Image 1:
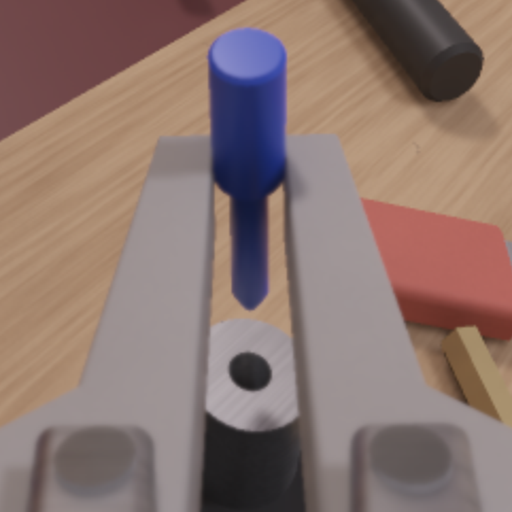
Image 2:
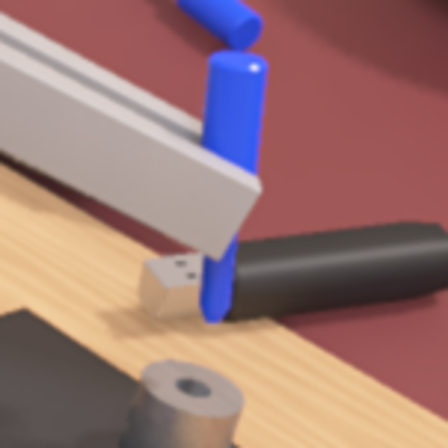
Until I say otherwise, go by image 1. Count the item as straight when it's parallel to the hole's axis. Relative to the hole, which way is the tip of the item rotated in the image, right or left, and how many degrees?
Right, 6 degrees

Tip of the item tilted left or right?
Right

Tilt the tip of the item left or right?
Left

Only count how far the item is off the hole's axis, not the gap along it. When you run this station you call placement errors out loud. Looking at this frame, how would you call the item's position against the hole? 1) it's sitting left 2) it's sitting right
1

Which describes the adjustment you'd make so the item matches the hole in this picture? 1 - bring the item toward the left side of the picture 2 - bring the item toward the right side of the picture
2

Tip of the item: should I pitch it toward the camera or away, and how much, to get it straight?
Toward, 11°

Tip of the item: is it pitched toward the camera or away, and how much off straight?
Away, 11°
